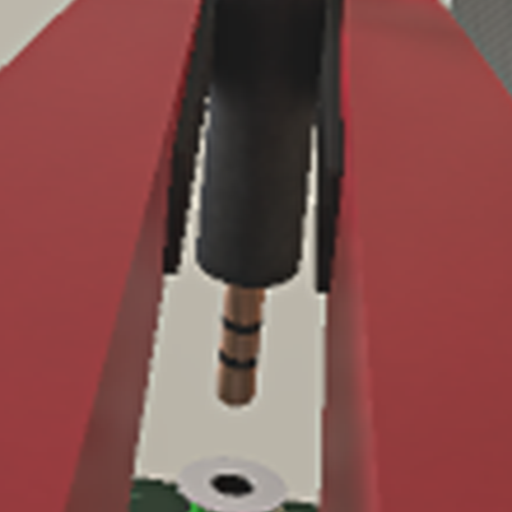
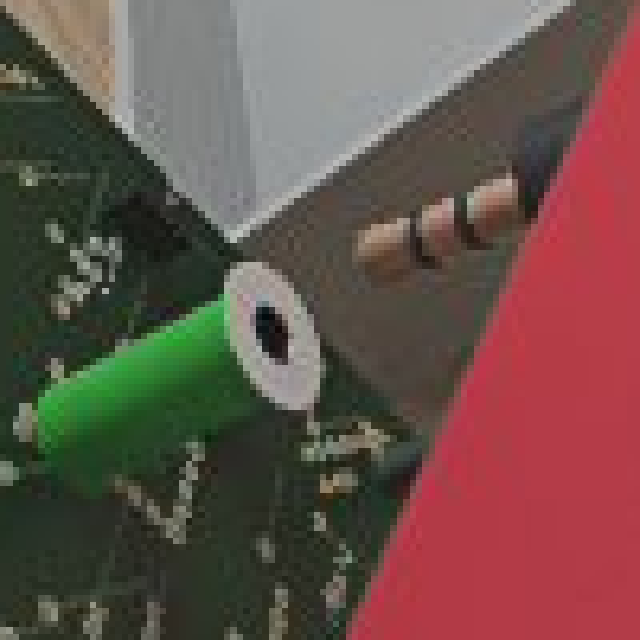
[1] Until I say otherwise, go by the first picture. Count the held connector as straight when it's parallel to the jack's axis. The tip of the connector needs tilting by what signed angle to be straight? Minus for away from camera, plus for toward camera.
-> +9°
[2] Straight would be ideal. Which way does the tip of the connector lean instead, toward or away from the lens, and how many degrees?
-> Away from the lens, 9°
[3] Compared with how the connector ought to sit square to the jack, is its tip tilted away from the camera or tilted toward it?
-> Away from the camera
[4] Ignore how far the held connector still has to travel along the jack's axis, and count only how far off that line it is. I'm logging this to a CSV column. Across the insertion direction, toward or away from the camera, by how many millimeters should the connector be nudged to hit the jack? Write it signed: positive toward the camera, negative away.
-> 1.3
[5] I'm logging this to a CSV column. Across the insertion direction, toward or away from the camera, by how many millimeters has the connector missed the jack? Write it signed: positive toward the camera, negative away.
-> -1.3
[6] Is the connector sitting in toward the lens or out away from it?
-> out
